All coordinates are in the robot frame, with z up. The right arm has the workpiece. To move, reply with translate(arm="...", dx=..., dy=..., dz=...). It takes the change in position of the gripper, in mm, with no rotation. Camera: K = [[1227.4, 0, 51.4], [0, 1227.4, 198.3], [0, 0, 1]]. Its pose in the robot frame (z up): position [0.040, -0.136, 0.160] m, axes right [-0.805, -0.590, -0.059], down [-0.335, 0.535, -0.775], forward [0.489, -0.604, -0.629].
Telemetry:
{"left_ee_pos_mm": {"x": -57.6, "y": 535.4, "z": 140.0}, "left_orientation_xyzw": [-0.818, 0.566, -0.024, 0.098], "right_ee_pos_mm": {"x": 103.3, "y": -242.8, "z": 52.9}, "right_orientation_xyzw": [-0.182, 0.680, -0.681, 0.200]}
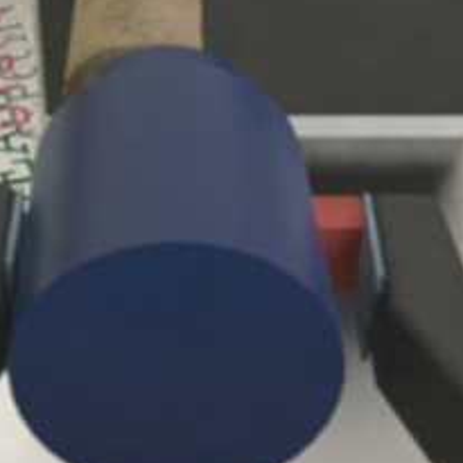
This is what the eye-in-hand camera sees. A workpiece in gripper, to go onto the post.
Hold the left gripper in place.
translate(arm="left", dx=0.0, dy=0.0, dz=0.0)
